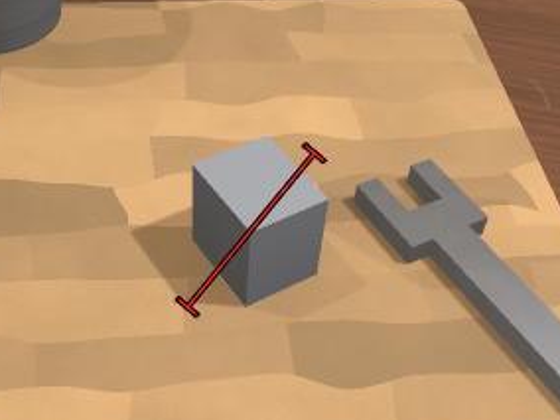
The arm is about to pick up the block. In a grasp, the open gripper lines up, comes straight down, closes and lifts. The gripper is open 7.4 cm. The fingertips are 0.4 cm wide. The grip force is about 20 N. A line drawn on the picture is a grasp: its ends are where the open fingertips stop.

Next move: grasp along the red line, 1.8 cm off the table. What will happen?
It's held firmly, and lifts cleanly.
